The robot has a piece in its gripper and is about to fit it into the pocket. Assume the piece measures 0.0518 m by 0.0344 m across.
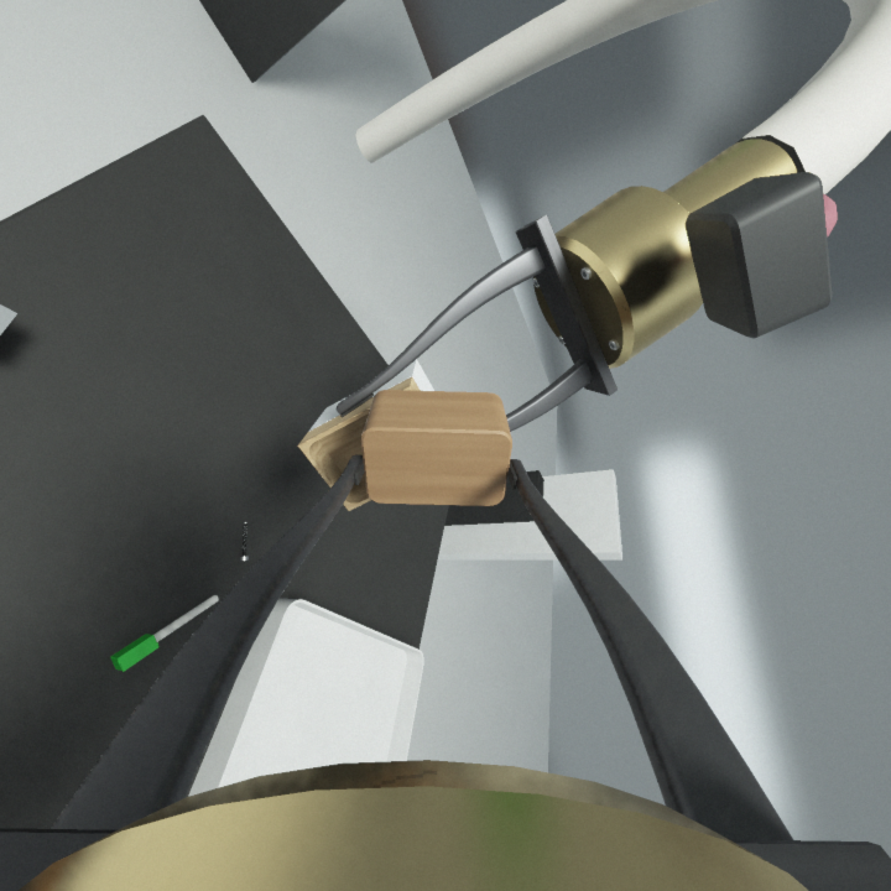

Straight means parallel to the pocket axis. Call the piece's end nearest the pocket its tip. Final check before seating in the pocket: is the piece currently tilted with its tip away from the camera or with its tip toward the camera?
It is tilted with its tip 9° toward the camera.
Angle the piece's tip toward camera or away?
away
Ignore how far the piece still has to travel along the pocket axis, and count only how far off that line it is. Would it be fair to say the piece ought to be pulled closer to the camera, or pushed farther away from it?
pushed
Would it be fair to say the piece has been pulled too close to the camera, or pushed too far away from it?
pulled
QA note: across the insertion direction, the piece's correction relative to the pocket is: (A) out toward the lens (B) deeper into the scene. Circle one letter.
B
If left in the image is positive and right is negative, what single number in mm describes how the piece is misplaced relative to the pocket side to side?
-23.3 mm
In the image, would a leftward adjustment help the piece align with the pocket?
Yes
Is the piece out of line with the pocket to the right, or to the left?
right
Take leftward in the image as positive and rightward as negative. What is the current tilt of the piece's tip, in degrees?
2°
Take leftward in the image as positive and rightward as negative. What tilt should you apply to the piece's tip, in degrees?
-2°
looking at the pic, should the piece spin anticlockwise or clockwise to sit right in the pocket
anticlockwise
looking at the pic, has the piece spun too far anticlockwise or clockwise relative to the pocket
clockwise
